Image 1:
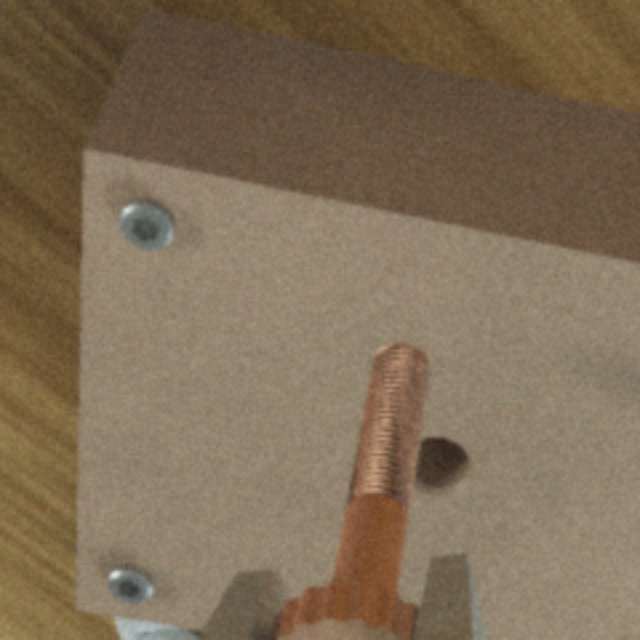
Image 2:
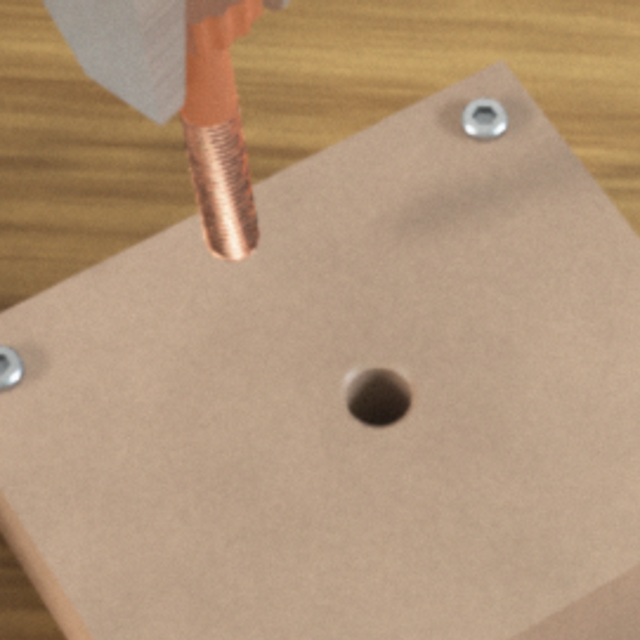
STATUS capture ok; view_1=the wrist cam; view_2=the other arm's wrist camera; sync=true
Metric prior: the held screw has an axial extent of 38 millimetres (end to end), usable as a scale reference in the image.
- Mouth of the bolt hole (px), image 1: [437, 466]
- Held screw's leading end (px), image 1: [402, 365]
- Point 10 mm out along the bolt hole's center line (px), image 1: [428, 535]
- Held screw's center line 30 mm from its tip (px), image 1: [361, 604]
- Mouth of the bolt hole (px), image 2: [378, 394]
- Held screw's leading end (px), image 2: [232, 239]
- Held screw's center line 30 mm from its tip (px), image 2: [194, 27]
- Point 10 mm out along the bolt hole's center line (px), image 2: [373, 337]
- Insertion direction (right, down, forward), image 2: [-0.04, 0.41, 0.91]
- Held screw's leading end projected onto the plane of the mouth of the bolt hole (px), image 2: [241, 287]
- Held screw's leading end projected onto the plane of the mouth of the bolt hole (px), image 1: [411, 311]
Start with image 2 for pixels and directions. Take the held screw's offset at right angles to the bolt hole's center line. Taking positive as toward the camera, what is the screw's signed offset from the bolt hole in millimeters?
-13.0 mm
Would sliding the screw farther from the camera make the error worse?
Yes
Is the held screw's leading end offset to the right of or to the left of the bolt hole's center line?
Left
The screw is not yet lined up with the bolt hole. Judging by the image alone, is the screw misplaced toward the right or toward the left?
Toward the left
